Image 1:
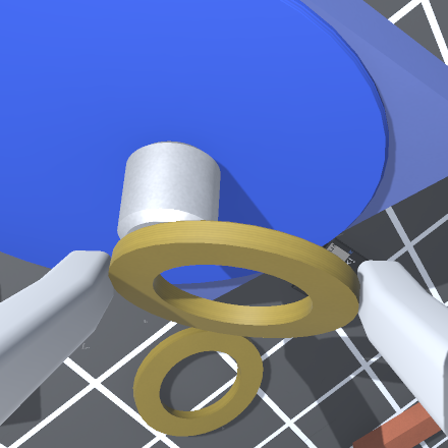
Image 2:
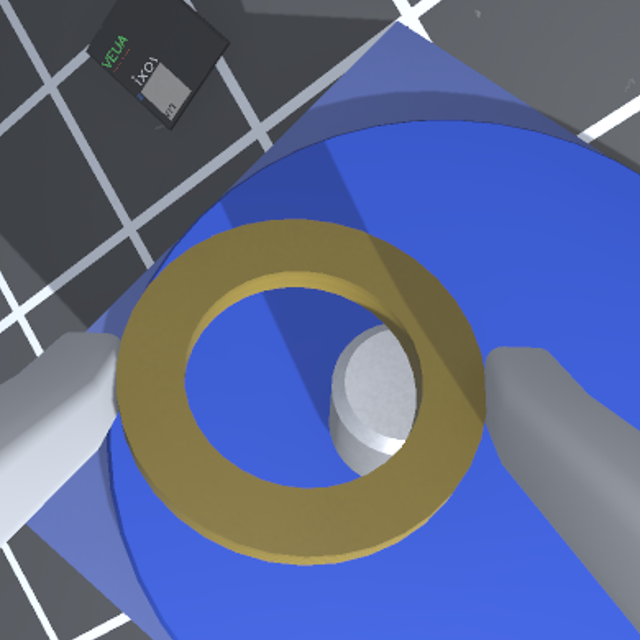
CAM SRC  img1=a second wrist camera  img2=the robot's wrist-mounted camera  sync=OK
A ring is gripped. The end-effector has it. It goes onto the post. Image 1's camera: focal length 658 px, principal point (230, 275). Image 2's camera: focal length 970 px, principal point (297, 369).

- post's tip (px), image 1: (166, 243)
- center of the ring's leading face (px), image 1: (235, 277)
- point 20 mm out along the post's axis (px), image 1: (158, 324)
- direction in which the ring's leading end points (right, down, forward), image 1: [0.14, -0.92, 0.38]
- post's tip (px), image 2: (404, 382)
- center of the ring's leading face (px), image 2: (301, 387)
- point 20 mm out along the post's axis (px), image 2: (418, 331)
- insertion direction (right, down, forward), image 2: [0.01, 0.37, 0.93]
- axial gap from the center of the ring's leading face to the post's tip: 11.0 mm
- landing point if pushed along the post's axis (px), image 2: (301, 412)
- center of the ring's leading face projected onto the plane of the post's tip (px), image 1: (237, 233)
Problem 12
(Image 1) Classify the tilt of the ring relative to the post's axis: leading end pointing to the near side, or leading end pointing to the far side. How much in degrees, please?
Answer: 5 deg to the near side
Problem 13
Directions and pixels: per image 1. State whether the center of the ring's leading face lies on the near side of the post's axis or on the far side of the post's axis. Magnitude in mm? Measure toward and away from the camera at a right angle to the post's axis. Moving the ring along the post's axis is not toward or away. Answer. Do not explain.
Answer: 6.7 mm to the near side
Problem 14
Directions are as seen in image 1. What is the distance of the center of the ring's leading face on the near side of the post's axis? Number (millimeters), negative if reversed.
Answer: +6.7
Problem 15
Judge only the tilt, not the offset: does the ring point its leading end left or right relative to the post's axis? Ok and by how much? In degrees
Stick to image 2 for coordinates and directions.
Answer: 5 deg left
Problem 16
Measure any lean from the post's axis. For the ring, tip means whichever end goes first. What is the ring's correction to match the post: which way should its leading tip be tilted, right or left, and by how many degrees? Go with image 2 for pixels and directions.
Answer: Right, 5 degrees
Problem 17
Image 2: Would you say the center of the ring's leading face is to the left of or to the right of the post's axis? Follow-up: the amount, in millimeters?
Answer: 15.2 mm left
